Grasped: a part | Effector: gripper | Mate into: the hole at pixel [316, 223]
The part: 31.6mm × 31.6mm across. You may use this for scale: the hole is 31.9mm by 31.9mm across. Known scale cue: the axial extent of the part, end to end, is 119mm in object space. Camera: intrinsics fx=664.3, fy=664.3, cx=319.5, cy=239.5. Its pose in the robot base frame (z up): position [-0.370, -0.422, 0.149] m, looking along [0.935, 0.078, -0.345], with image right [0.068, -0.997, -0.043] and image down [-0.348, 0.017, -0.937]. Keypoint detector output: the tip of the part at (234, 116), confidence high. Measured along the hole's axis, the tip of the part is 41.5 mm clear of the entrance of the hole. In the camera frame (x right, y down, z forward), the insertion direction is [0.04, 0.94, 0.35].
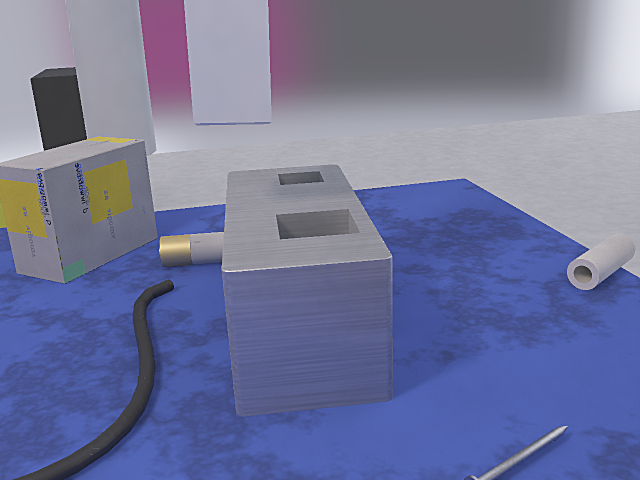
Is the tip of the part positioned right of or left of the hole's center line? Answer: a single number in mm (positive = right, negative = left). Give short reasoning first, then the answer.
Lower end at (234, 116), hole at (316, 223)
Gap along the axis ≈ 41.5 mm
Pushed straight in, it lands at (242, 208)
Its miss has a component of 72.1 px left
Scale that way ≈ 2.31 px/mm
Offset = 72.1 / 2.31 = 31.2 mm
Answer: -31.2
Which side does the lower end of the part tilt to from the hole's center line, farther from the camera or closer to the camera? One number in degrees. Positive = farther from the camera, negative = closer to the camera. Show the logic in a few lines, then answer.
If it were straight, the part would be seen about 81° from end-on
It's seen about 77° from end-on
Its top leans 81 - 77 = 4° closer to the camera, so its lower end points farther from the camera
Answer: +4
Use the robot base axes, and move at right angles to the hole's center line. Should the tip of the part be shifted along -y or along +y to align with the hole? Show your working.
Move right ≈ 31.2 mm, along [0.15, -0.99, 0.00]
Move farther from the camera ≈ -27.5 mm, along [0.99, 0.15, 0.00]
y: 31.2 × -0.99 + -27.5 × 0.15 = -35.0 mm
Answer: -y
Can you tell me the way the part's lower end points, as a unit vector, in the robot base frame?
[0.06, 0.05, -1.00]
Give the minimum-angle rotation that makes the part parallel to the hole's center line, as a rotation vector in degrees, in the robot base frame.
[-3, 4, 0]
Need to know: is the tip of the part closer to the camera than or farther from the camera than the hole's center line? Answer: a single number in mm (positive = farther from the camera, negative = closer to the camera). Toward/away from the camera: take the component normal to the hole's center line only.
+27.5
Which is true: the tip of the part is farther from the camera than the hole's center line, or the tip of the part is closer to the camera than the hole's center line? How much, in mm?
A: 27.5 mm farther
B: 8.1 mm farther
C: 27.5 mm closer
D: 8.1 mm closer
A
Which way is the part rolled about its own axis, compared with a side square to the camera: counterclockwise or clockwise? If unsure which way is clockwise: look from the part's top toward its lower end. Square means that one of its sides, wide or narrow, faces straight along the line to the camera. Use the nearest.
Clockwise
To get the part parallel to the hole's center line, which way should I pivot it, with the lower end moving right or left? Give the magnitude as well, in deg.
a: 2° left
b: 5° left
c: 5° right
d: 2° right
d
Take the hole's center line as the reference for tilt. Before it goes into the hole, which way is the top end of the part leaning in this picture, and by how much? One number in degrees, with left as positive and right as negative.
-2°
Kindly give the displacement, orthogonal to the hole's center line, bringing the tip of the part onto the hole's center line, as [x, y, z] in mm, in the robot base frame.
[-22.6, -34.9, 0.0]
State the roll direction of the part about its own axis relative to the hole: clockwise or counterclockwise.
Clockwise
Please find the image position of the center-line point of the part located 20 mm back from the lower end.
(232, 69)
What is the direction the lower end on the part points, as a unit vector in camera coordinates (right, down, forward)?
[0.00, 0.91, 0.41]
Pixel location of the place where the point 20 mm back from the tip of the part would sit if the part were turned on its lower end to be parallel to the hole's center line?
(230, 68)
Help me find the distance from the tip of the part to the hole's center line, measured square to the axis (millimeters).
41.6
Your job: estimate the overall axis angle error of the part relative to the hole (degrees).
4
